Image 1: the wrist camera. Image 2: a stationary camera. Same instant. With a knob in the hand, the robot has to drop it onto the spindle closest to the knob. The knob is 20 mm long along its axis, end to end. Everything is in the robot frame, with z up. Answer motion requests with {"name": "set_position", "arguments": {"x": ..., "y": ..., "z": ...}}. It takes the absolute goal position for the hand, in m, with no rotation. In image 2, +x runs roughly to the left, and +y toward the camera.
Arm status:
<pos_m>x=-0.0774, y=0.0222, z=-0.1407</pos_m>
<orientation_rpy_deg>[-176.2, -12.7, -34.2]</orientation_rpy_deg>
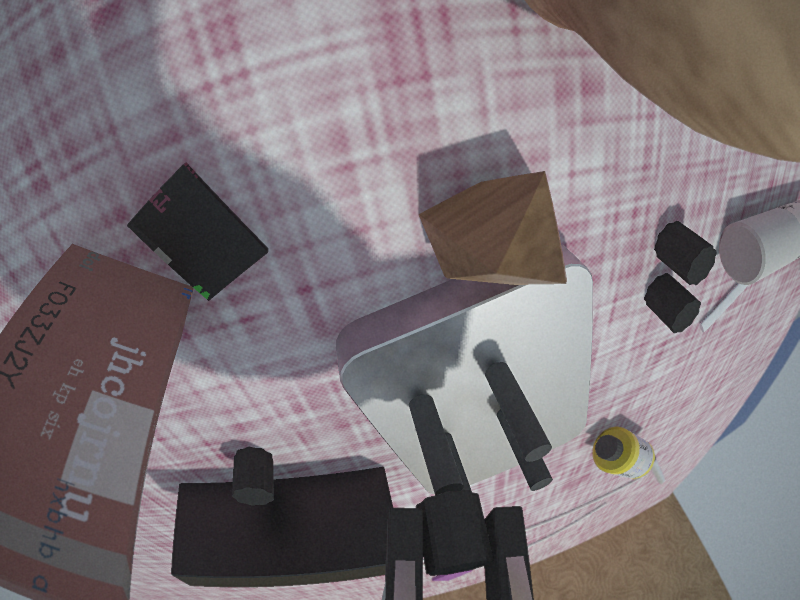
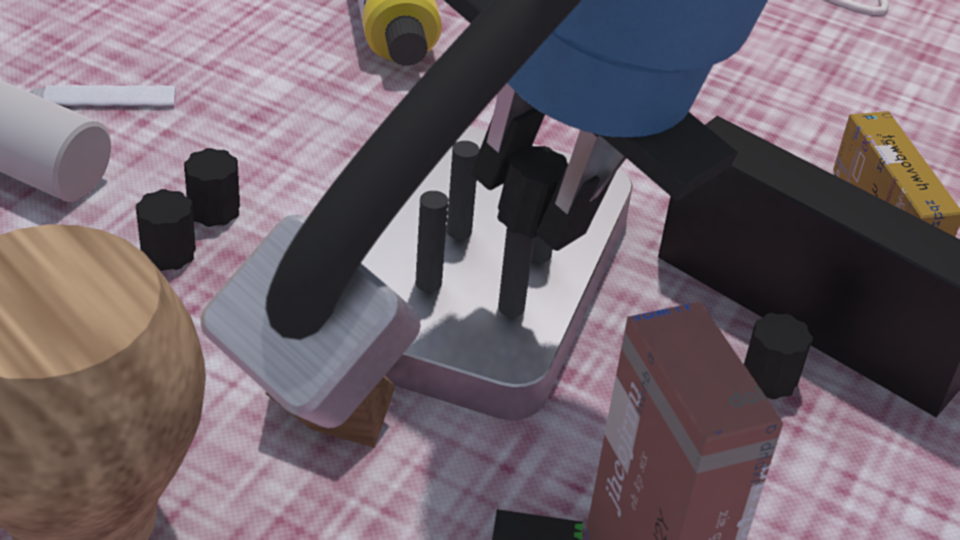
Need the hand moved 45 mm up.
{"name": "set_position", "arguments": {"x": -0.0774, "y": 0.0222, "z": -0.0957}}
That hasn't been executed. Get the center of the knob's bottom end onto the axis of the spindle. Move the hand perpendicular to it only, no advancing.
{"name": "set_position", "arguments": {"x": -0.0762, "y": 0.0212, "z": -0.1407}}
